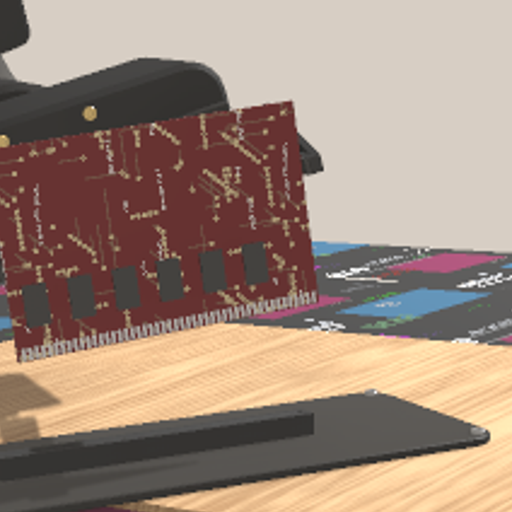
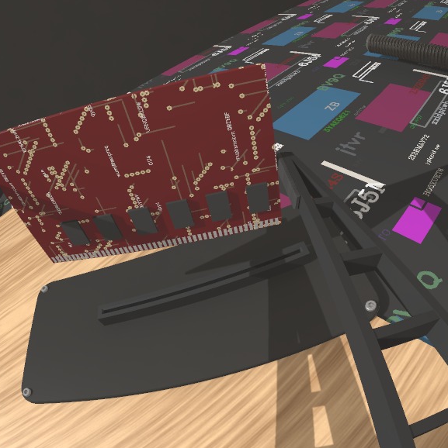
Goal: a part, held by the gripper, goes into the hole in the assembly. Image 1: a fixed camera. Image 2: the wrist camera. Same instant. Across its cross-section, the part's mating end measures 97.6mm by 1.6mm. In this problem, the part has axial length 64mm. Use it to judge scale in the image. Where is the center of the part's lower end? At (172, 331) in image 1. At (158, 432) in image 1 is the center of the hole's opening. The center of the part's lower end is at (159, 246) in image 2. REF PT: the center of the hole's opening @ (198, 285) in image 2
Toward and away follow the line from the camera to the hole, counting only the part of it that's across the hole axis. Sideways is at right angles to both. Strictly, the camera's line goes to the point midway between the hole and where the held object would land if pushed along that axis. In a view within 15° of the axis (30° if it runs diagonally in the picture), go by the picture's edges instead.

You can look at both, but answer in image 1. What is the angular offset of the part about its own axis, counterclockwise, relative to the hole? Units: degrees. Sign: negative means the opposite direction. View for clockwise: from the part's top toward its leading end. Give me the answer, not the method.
-6
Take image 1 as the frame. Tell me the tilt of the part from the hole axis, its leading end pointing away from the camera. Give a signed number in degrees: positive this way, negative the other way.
1
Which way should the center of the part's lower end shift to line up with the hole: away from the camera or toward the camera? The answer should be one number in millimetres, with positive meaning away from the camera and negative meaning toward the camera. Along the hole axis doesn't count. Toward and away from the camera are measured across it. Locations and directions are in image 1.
-1.8
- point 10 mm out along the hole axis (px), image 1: (156, 400)
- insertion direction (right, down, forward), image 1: [0.04, 0.99, 0.17]
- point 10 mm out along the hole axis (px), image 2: (191, 273)
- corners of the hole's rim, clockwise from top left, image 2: (107, 308), (295, 249), (296, 252), (106, 312)
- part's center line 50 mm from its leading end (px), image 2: (113, 142)
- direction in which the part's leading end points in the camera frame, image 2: [0.23, 0.80, 0.55]
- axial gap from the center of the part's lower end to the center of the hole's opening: 31.0 mm
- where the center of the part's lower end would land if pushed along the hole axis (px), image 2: (185, 288)
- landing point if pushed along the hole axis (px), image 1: (176, 430)
